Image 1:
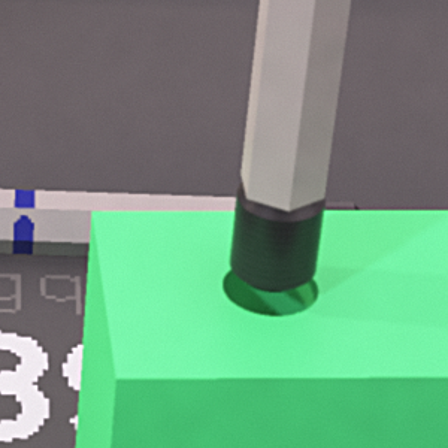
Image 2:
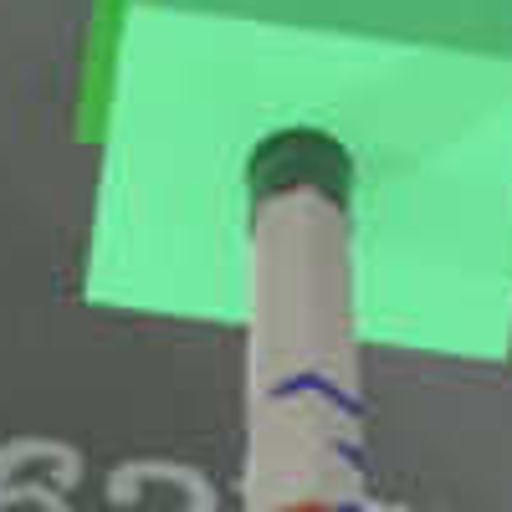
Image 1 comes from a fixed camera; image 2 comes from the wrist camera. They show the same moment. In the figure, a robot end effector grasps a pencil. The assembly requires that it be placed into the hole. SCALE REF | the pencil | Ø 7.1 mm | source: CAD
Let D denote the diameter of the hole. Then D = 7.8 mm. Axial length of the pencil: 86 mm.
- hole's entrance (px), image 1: (270, 287)
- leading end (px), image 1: (271, 274)
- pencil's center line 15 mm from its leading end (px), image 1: (290, 117)
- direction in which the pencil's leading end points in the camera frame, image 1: [-0.01, 0.79, 0.61]
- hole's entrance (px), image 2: (299, 177)
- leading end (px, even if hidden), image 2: (299, 183)
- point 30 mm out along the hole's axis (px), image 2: (302, 371)
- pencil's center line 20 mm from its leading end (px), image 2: (301, 307)
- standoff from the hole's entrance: 1 mm
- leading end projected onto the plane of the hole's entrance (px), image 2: (299, 176)
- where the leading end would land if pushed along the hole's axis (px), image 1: (270, 286)
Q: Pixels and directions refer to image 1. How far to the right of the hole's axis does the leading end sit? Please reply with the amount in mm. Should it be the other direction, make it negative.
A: 0
